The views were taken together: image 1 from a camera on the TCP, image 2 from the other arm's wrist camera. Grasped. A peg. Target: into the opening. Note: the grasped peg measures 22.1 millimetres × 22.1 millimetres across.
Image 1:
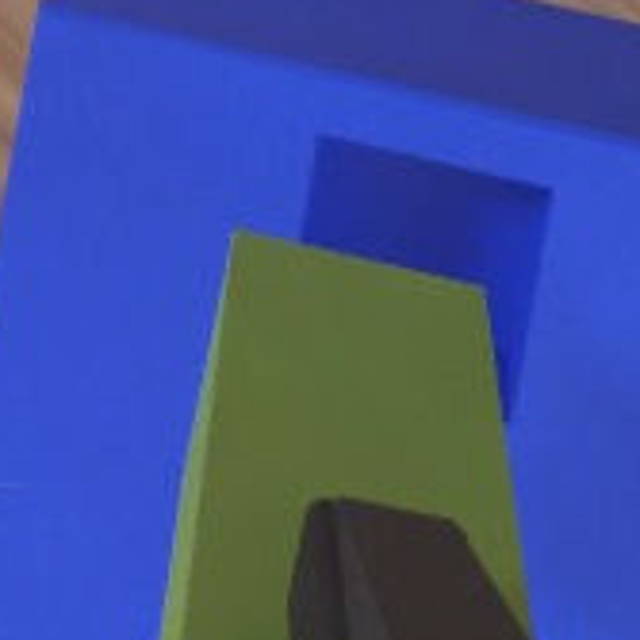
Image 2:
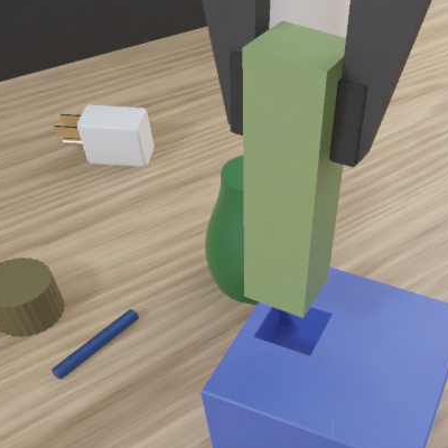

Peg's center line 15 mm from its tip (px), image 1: (331, 468)
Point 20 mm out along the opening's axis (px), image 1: (403, 365)
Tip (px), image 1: (332, 379)
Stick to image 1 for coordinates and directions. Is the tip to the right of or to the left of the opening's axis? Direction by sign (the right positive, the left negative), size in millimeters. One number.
-6.0
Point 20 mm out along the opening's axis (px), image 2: (293, 288)
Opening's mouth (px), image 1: (413, 278)
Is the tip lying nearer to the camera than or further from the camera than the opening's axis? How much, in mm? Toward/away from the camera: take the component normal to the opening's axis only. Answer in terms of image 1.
Nearer, 0.1 mm
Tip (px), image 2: (287, 287)
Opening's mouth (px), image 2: (293, 324)
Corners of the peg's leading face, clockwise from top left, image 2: (272, 260), (328, 279), (303, 317), (244, 296)
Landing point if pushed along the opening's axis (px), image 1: (353, 265)
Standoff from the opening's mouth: 26.2 mm
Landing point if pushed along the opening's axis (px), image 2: (287, 335)
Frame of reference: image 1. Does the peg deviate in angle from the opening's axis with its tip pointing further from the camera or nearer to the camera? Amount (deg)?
Nearer, 2°
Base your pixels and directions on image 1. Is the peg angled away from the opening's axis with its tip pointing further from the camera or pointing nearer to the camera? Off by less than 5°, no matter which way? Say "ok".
ok
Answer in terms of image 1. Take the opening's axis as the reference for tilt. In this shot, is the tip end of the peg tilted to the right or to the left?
It's tilted to the left.
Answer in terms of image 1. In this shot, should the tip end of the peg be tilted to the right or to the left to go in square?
It should be tilted to the right.
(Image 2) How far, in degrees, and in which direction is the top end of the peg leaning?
3° to the right
